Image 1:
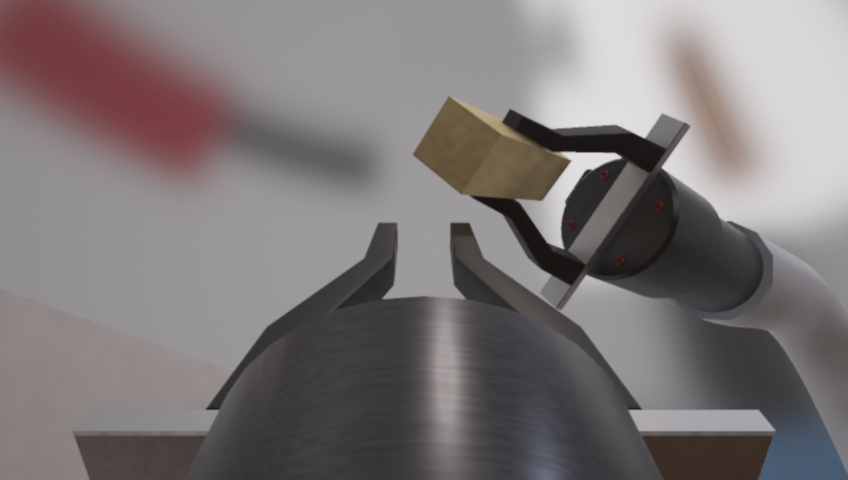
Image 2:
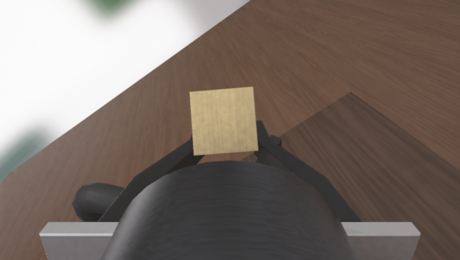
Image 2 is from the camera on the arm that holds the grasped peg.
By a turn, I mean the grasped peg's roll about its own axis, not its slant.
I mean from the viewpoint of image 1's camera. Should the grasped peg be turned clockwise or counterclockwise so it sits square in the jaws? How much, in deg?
4° counterclockwise
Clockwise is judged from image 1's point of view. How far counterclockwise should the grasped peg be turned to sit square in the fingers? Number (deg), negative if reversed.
4
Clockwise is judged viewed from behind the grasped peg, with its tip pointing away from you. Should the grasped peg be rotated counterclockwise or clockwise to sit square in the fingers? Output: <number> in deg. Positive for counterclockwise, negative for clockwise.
-4
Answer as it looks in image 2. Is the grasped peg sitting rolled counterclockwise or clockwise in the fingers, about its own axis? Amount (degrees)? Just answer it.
4° counterclockwise
